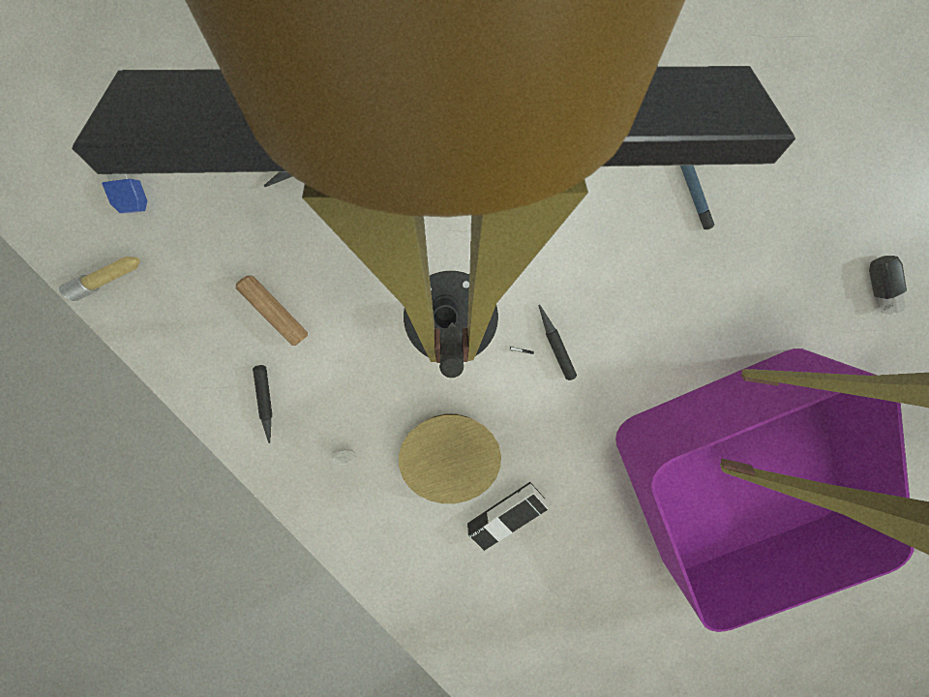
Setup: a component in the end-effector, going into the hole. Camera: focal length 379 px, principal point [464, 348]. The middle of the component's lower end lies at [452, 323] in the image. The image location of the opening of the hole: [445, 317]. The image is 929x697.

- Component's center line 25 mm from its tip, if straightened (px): [452, 336]
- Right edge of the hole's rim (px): [456, 317]
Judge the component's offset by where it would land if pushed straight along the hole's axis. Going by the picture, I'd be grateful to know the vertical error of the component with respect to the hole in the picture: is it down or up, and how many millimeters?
Up, 8.1 mm
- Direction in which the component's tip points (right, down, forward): [-0.03, -0.31, 0.95]
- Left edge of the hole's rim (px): [434, 317]
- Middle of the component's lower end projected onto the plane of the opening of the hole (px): [451, 305]
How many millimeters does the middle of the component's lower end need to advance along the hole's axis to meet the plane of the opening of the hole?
Hard to tell from nearly end-on: about 29 to 56 mm. A look from the side would settle it.
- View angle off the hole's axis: 14°
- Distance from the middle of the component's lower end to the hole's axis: 9.0 mm
